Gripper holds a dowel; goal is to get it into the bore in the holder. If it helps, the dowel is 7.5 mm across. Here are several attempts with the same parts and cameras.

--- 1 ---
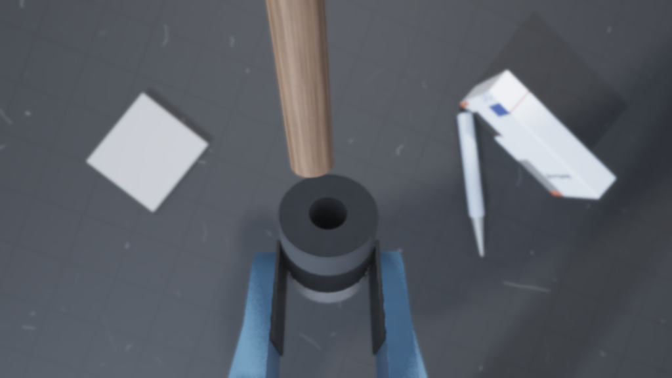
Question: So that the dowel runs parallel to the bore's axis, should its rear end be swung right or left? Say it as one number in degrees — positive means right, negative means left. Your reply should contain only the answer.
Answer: 2.8

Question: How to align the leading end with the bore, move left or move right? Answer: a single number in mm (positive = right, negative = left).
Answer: 2.7

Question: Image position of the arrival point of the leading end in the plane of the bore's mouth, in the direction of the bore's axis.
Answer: [314, 213]

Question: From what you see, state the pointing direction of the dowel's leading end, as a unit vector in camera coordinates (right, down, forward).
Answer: [0.04, 0.73, 0.68]

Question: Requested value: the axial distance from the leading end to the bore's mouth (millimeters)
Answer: 16.0 mm

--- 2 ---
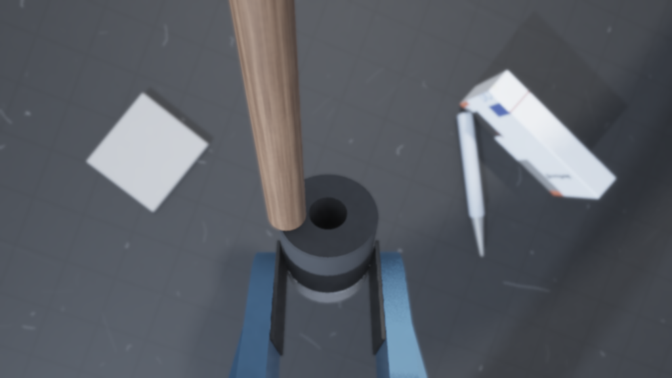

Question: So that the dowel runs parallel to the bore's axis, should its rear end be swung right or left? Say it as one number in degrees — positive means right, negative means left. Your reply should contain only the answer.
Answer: -0.9

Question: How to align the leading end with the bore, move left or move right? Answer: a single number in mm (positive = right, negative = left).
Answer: 8.2

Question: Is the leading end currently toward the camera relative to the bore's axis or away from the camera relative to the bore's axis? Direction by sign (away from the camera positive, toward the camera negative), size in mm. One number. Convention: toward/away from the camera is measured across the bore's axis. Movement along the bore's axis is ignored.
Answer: -0.9

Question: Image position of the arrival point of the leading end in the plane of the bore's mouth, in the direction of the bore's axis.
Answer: [288, 219]

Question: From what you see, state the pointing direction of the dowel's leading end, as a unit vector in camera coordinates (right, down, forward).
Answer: [-0.03, 0.63, 0.78]

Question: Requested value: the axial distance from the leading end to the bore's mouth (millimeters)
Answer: 1.9 mm

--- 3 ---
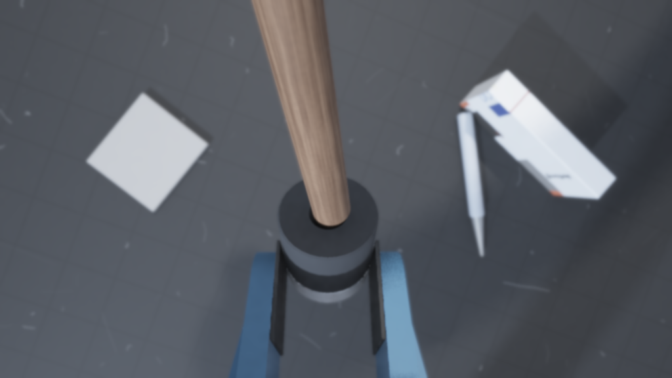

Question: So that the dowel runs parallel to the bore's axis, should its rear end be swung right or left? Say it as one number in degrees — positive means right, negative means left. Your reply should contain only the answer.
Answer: 6.5

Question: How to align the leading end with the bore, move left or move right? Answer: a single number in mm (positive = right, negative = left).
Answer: -0.7

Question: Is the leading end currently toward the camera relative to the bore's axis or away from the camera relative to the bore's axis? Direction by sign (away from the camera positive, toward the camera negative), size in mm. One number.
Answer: -1.1

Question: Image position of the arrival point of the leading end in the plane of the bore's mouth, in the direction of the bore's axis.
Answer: [331, 217]

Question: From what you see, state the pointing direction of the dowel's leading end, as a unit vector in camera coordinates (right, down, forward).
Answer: [0.10, 0.55, 0.83]

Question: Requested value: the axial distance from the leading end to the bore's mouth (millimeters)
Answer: 3.3 mm

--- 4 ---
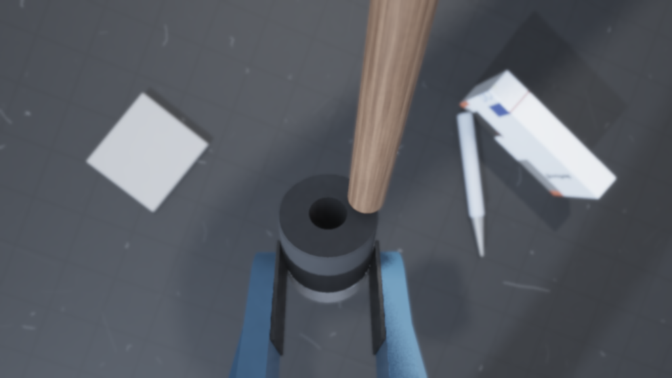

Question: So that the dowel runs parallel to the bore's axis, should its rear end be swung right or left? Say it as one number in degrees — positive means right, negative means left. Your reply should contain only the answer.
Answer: -1.3

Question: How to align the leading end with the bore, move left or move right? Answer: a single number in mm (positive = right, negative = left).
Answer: -7.5

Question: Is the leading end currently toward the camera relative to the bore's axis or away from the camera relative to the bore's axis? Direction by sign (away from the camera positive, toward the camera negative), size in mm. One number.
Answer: 2.6

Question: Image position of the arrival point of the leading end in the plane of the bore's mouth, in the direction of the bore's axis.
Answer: [365, 204]

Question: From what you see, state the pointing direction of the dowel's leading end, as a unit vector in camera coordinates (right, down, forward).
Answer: [-0.03, 0.53, 0.85]

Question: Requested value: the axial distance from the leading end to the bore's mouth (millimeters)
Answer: 3.0 mm

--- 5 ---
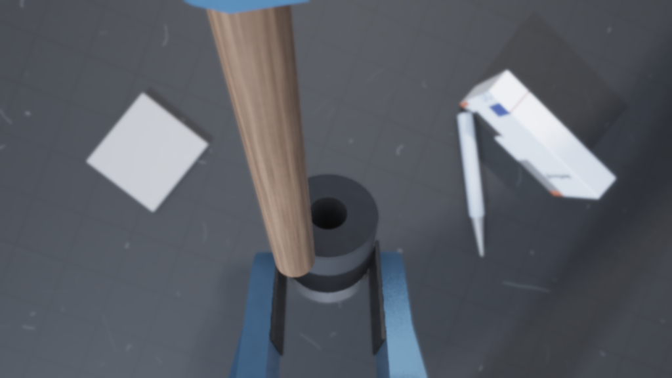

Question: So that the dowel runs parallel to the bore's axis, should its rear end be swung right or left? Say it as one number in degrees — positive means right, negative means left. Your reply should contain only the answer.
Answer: 1.0

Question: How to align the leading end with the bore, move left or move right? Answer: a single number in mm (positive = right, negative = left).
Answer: 7.0

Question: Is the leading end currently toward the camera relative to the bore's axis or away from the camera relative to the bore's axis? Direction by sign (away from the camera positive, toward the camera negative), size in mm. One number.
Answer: -9.9

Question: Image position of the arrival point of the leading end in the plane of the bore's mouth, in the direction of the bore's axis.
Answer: [295, 259]

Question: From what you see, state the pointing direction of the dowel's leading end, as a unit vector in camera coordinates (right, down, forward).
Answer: [0.00, 0.60, 0.80]

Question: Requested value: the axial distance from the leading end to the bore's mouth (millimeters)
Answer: 0.2 mm

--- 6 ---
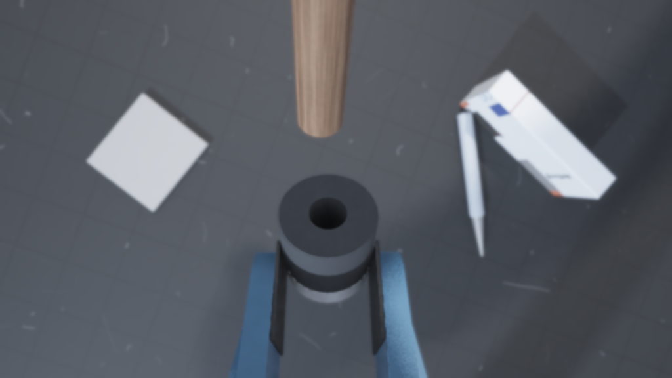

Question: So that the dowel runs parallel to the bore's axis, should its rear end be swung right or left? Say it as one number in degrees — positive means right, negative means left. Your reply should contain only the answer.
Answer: -1.8

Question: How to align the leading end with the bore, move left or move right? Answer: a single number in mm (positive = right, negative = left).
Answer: 1.2

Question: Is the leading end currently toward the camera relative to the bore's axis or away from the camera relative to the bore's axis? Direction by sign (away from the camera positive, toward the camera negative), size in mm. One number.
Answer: 3.4

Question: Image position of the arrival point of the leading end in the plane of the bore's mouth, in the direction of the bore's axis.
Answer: [322, 199]

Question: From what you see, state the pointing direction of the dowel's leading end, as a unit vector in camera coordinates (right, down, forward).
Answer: [-0.05, 0.51, 0.86]

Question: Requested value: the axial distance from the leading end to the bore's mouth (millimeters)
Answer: 23.2 mm

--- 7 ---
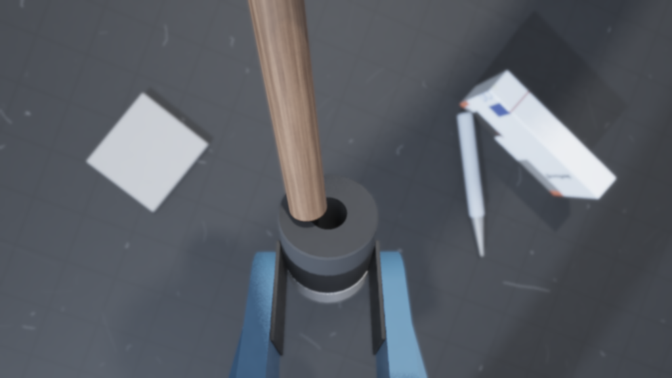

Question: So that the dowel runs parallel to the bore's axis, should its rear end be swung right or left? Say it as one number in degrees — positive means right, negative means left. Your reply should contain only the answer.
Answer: 3.8

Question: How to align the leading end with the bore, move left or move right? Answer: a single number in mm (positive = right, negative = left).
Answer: 4.0

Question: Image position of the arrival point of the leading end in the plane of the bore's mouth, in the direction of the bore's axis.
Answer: [308, 213]

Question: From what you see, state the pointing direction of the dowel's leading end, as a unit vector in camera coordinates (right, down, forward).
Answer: [0.06, 0.74, 0.67]

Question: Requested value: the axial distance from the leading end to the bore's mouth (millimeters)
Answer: 2.2 mm
